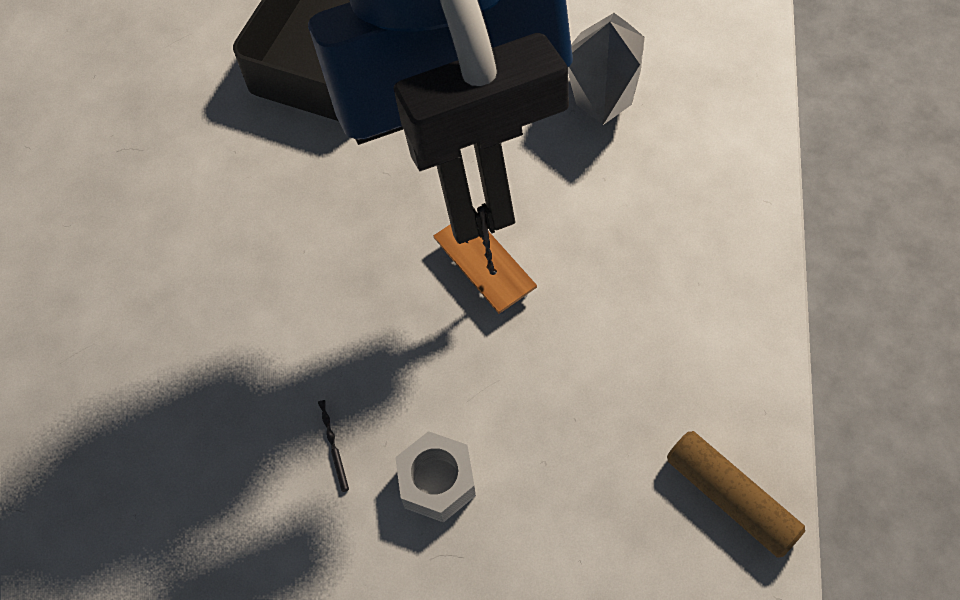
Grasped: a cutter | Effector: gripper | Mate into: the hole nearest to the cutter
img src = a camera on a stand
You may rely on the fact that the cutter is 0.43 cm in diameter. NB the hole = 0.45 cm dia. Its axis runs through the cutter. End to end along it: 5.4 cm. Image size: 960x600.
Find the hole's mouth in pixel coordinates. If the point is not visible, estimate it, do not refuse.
(493, 271)
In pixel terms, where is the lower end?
(490, 271)
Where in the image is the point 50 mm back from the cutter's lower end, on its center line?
(481, 213)
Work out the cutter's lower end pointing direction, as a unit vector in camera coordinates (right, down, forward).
[0.10, 0.59, 0.80]
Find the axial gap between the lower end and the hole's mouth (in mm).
8.9 mm
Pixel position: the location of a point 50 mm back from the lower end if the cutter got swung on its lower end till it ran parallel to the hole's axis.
(488, 225)
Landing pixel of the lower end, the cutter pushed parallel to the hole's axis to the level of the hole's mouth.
(491, 278)
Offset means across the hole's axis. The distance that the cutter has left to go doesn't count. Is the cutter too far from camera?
No
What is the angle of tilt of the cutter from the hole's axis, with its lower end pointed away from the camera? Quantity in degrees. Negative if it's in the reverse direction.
-10
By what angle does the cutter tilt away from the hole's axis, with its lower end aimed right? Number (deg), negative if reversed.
4
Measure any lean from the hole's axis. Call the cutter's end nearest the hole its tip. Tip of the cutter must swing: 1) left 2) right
1
